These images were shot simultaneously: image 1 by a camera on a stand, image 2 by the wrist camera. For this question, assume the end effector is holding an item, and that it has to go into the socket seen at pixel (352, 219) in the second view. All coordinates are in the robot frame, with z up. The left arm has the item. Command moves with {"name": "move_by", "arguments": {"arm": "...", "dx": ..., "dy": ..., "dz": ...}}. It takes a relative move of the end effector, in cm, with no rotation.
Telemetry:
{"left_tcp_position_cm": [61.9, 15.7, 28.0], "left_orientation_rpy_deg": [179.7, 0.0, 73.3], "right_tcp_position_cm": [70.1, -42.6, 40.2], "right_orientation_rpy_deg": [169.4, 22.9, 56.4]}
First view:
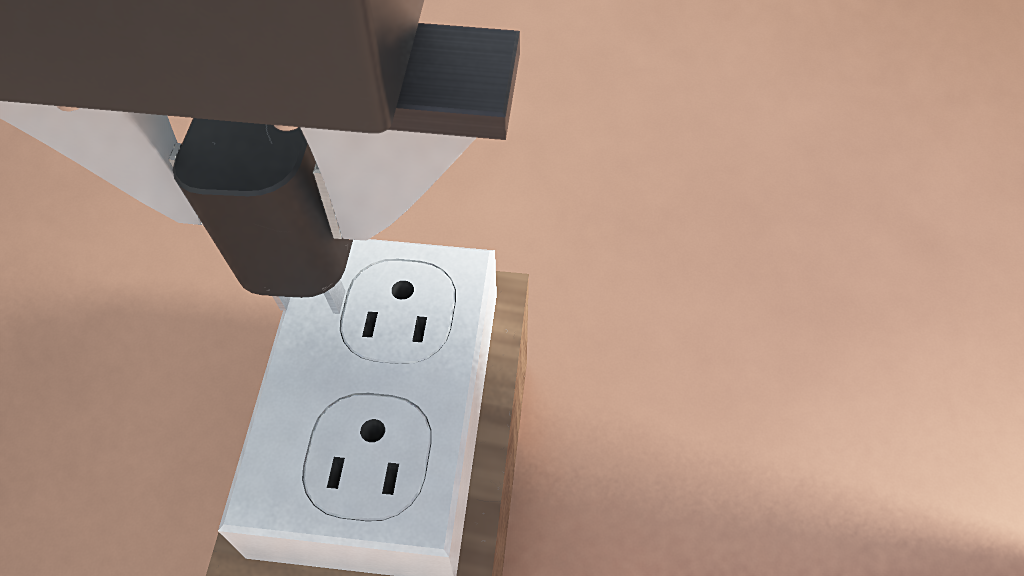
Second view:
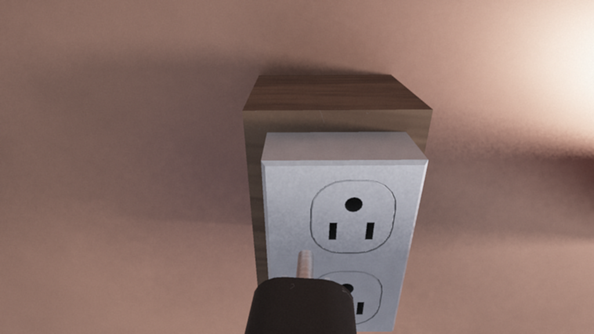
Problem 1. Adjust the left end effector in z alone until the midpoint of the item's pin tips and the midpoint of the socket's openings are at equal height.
{"name": "move_by", "arguments": {"arm": "left", "dx": 0.0, "dy": 0.0, "dz": -1.8}}
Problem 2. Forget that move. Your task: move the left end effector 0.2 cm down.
{"name": "move_by", "arguments": {"arm": "left", "dx": 0.0, "dy": 0.0, "dz": -0.2}}
